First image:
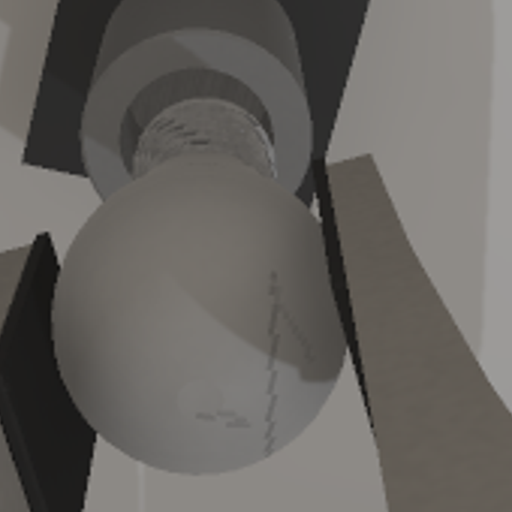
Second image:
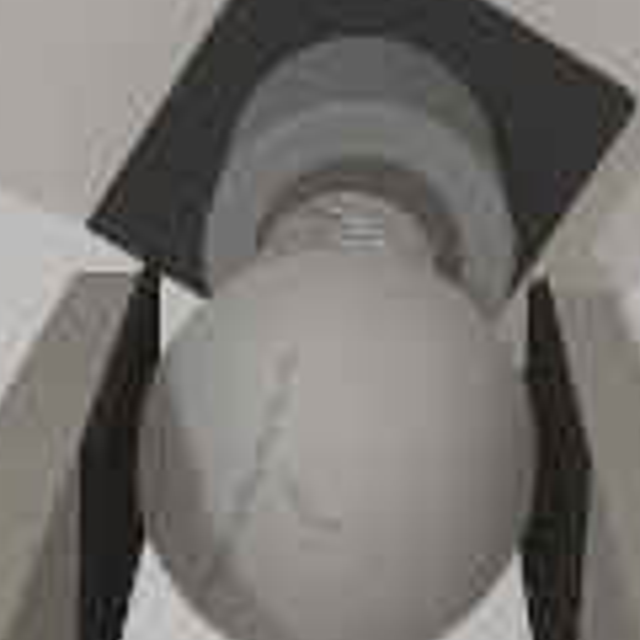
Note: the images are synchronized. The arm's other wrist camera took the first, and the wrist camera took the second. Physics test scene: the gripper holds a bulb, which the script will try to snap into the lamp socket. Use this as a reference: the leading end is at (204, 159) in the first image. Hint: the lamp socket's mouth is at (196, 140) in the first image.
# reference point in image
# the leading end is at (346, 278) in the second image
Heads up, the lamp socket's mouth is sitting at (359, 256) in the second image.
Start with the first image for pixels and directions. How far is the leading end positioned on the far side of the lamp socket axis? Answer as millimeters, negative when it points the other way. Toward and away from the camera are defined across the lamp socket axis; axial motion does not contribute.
-0.2
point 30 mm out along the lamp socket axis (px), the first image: (189, 323)
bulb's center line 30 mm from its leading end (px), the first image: (201, 358)
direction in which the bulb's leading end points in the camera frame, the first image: [-0.04, -0.23, 0.97]
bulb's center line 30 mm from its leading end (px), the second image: (334, 502)
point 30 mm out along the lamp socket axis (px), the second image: (353, 460)
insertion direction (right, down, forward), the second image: [-0.02, -0.13, 0.99]
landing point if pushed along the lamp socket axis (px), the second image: (347, 255)
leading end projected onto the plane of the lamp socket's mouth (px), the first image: (205, 138)
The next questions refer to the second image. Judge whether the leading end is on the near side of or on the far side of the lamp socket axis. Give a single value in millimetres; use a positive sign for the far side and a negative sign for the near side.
0.0
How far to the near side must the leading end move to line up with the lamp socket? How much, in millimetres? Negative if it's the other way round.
0.0
